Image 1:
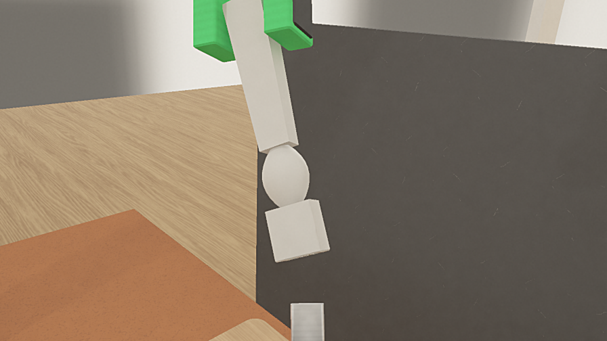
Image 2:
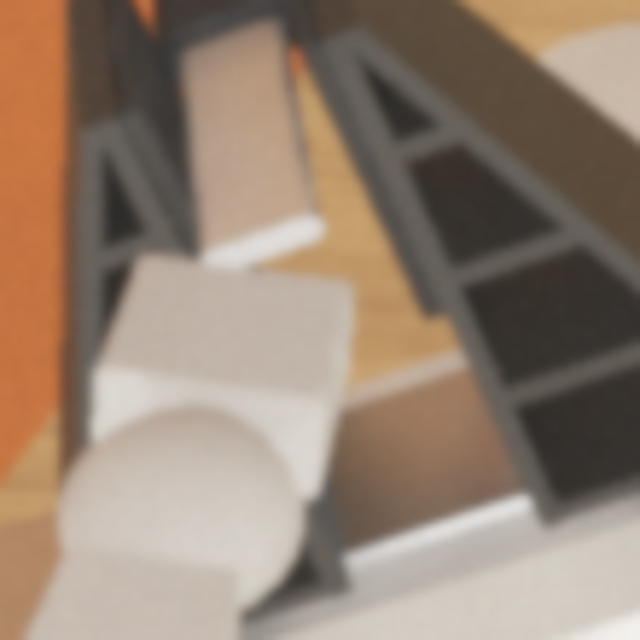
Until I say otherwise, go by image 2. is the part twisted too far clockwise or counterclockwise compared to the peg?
clockwise

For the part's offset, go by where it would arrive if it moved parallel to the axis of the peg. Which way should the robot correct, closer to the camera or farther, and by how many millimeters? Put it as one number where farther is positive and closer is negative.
+3 mm

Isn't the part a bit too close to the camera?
Yes

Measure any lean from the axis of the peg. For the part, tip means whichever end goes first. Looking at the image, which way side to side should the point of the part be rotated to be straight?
Left

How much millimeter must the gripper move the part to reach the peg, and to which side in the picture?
2 mm to the right

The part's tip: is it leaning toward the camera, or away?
away

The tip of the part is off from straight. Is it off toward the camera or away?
away

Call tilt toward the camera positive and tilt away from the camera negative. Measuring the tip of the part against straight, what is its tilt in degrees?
-5°
